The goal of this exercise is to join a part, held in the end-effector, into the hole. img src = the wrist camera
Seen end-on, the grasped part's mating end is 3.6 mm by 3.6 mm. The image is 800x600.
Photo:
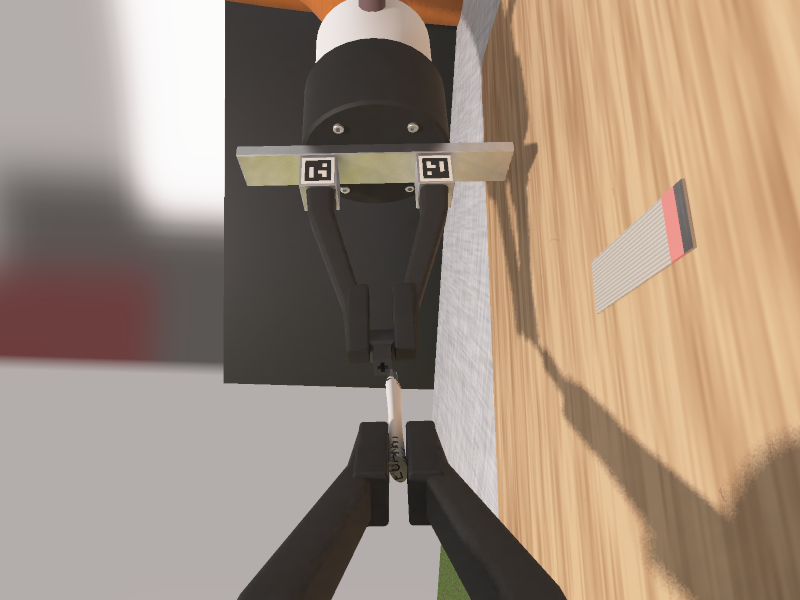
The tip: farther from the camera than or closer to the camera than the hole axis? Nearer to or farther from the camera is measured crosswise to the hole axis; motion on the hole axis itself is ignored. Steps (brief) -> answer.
Tip at (392, 372), hole at (382, 367)
Gap along the axis ≈ 0.2 mm
Pushed straight in, it lands at (392, 372)
Its miss has a component of 5.7 px farther from the camera
Scale that way ≈ 2.31 px/mm
Offset = 5.7 / 2.31 = 2.5 mm
Answer: farther
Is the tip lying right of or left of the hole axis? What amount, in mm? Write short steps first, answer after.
Tip at (392, 372), hole at (382, 367)
Gap along the axis ≈ 0.2 mm
Pushed straight in, it lands at (392, 372)
Its miss has a component of 9.2 px right
Scale that way ≈ 2.64 px/mm
Offset = 9.2 / 2.64 = 3.5 mm
Answer: 3.5 mm right
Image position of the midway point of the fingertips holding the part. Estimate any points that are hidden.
(397, 444)
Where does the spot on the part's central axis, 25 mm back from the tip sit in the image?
(394, 410)
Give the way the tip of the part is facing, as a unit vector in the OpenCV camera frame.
[-0.04, -0.38, 0.92]
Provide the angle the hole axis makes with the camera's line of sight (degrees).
29
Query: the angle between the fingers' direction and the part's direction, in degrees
10
